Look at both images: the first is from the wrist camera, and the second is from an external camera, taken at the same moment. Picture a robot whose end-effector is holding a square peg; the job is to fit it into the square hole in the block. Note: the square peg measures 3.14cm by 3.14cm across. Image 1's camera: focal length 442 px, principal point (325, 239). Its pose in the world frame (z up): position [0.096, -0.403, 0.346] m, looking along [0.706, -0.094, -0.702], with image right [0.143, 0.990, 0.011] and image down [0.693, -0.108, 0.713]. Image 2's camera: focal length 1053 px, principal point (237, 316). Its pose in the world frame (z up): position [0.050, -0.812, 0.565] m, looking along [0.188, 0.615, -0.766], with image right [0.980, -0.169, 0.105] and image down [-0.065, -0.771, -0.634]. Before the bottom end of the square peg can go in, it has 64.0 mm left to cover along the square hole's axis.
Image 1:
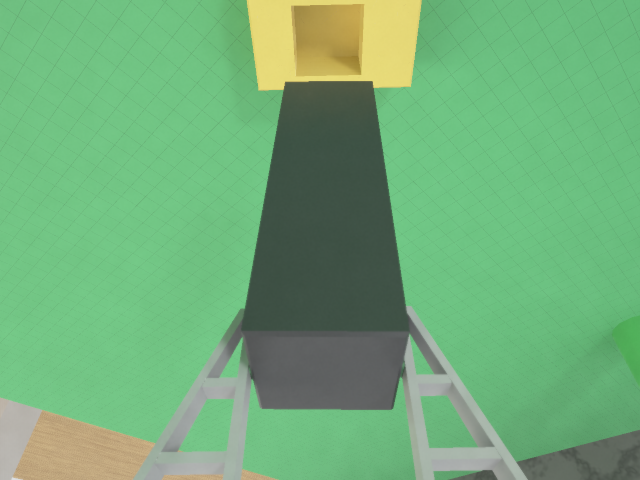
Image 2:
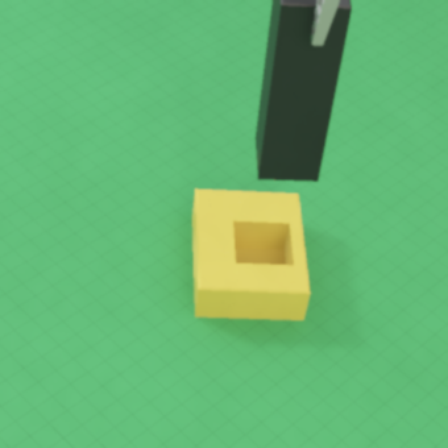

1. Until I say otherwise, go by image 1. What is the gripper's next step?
Shift the square peg 0.001 m to the right and 0.004 m nearer to the camera. Then guide it straight in.
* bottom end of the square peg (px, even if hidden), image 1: (328, 119)
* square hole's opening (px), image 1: (328, 42)
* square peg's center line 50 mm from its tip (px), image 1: (327, 202)
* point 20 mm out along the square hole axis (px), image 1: (328, 60)
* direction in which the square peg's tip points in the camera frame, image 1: [0.01, -0.69, 0.72]
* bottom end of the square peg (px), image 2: (286, 160)
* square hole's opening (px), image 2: (263, 242)
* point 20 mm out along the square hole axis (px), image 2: (267, 218)
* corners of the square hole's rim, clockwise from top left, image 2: (233, 220), (289, 223), (294, 265), (235, 263)
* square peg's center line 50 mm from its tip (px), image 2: (297, 85)
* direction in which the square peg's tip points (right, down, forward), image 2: [-0.08, 0.62, 0.78]
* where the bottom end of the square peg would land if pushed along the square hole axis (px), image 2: (270, 244)
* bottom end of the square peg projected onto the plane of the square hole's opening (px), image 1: (326, 50)
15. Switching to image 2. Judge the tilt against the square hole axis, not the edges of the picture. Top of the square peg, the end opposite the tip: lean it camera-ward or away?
Away
